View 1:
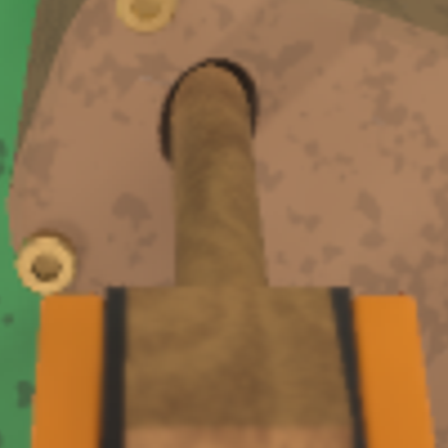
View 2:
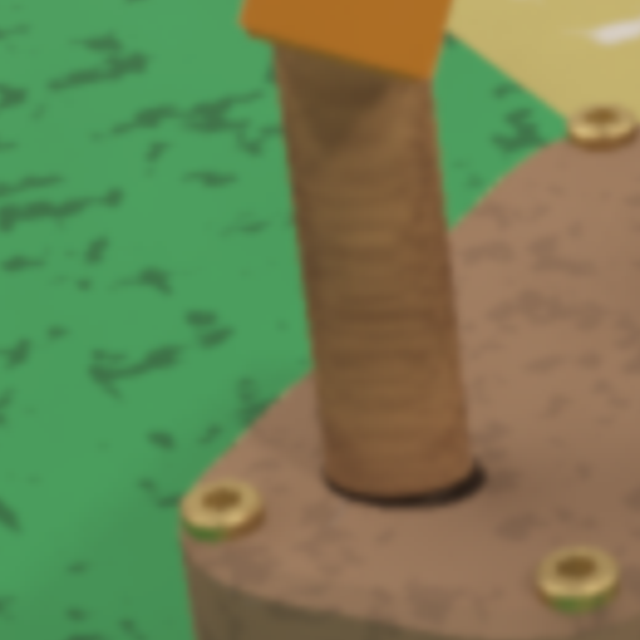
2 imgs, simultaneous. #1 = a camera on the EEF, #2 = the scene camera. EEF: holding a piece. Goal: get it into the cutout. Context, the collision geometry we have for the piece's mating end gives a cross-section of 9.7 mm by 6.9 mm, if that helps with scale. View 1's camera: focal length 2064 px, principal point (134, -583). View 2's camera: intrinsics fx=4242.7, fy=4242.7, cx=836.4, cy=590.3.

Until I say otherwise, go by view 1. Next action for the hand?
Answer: Roll the piece 21° clockwise, as seen from its tail end. Then slide it straight in.
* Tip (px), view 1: (210, 117)
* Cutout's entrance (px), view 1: (208, 119)
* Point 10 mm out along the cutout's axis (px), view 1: (212, 170)
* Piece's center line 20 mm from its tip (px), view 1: (217, 225)
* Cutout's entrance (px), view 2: (403, 474)
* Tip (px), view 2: (399, 471)
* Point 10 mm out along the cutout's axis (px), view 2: (388, 341)
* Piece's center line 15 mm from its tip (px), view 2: (376, 270)
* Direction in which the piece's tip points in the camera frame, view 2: [0.04, 0.84, 0.54]
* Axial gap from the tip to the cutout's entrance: 0 mm
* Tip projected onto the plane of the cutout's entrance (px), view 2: (399, 473)
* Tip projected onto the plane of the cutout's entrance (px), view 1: (210, 116)
